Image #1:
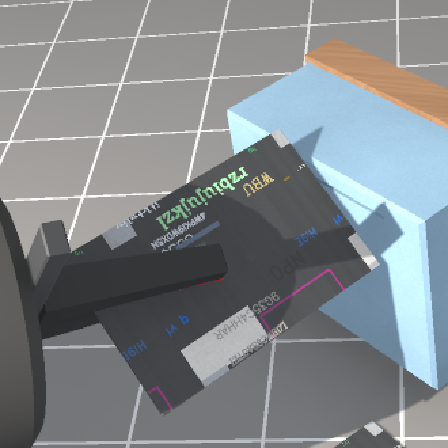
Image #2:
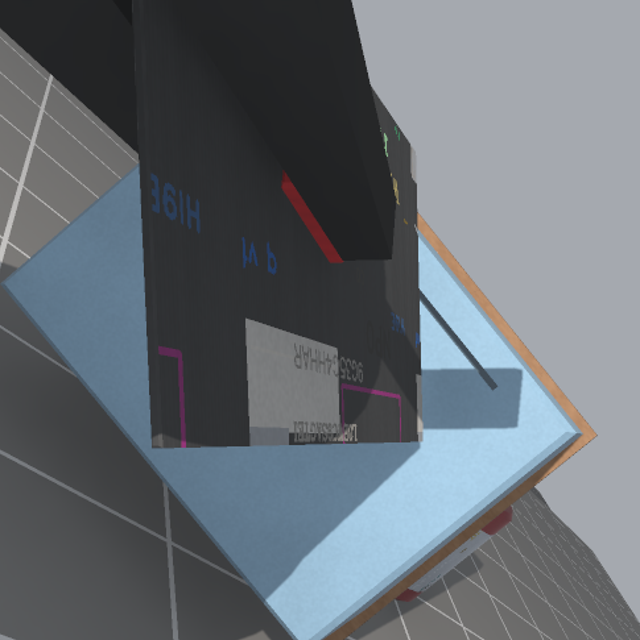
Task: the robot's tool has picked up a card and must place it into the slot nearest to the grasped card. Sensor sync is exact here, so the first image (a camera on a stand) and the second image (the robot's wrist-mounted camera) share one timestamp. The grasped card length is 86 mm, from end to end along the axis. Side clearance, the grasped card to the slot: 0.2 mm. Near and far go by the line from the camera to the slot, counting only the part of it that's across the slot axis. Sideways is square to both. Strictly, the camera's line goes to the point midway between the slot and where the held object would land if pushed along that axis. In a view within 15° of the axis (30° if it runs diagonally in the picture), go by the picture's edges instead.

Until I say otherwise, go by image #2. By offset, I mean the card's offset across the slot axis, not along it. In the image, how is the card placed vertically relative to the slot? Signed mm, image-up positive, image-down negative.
-4 mm
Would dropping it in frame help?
No
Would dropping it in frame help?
No
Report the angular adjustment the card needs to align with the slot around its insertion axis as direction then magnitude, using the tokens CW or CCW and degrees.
CCW 38.1
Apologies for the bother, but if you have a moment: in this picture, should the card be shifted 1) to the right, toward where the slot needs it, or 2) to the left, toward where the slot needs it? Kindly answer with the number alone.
2
